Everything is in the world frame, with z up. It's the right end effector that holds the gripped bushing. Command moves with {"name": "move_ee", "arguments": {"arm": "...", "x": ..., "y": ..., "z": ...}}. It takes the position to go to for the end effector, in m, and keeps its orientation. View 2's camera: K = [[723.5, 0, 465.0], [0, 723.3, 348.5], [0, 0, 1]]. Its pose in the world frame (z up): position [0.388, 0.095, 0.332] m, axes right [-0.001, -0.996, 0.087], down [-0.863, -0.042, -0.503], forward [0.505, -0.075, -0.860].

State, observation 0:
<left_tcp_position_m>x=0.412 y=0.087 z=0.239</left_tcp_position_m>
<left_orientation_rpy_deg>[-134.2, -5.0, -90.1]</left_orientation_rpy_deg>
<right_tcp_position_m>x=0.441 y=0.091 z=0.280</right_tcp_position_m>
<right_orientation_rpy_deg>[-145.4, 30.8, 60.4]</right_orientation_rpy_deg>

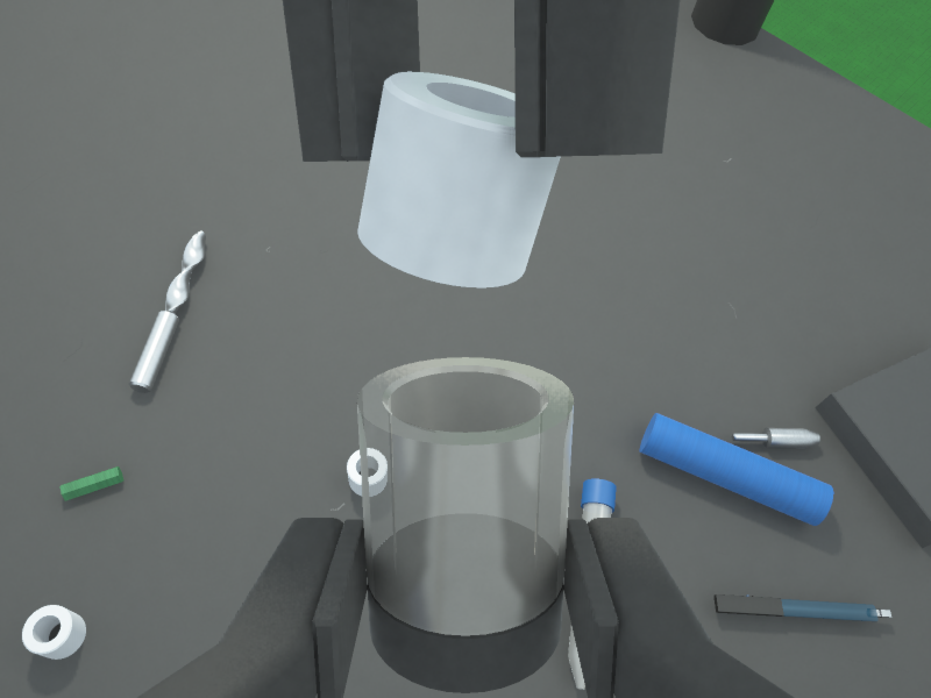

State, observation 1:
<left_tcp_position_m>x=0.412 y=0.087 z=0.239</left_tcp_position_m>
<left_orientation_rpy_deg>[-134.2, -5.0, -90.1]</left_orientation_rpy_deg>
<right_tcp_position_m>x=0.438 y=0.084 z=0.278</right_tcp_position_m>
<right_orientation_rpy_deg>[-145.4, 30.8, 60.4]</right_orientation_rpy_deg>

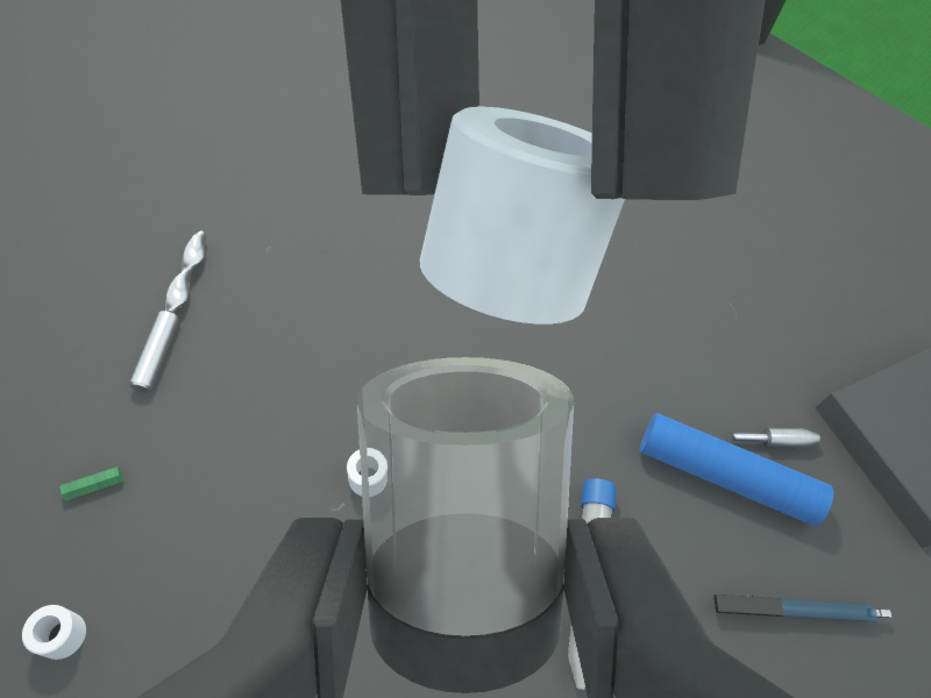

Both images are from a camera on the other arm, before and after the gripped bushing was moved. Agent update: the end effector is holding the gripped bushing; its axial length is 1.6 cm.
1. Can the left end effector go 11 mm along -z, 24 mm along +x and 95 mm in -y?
{"name": "move_ee", "arguments": {"arm": "left", "x": 0.436, "y": -0.008, "z": 0.228}}
